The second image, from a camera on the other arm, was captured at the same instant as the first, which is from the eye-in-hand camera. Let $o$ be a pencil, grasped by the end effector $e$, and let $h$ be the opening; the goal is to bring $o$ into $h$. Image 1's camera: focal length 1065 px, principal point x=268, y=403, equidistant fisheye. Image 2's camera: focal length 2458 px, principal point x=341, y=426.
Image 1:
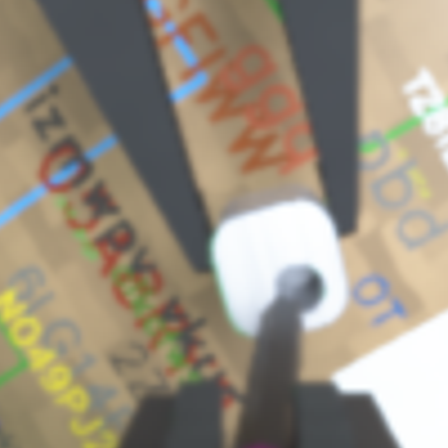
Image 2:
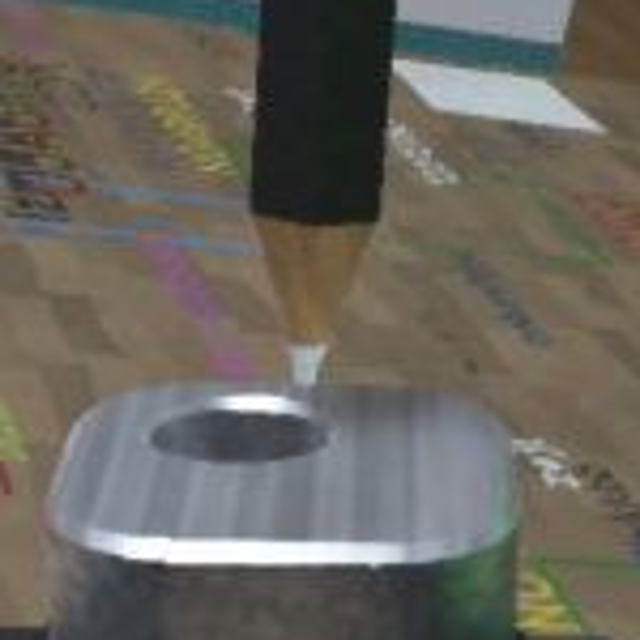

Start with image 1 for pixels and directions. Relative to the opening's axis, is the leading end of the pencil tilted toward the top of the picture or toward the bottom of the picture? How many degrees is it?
0°
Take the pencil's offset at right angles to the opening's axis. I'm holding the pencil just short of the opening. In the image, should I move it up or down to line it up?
up
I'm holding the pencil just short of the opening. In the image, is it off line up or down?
down
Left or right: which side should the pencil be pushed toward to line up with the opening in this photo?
right
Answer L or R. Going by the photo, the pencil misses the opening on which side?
L
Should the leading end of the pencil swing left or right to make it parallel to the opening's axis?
left
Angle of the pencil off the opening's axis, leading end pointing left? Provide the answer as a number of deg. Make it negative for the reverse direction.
-3
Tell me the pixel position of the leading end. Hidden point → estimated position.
x=284, y=302
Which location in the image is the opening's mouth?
x=300, y=289
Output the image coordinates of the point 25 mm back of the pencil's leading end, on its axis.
x=280, y=331
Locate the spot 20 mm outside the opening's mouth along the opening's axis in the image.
x=304, y=310
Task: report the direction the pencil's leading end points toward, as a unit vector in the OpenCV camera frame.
[0.05, -0.32, 0.95]
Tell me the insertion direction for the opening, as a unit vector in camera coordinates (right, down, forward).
[-0.01, -0.31, 0.95]
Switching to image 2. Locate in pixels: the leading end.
x=303, y=383
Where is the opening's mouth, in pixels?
x=238, y=428
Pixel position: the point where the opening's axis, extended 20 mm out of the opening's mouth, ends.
x=237, y=113
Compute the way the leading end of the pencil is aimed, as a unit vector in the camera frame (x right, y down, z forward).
[-0.07, 0.94, 0.35]
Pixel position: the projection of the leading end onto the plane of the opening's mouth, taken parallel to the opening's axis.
x=303, y=421
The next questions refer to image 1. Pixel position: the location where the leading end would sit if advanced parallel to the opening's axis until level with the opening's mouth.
x=284, y=300
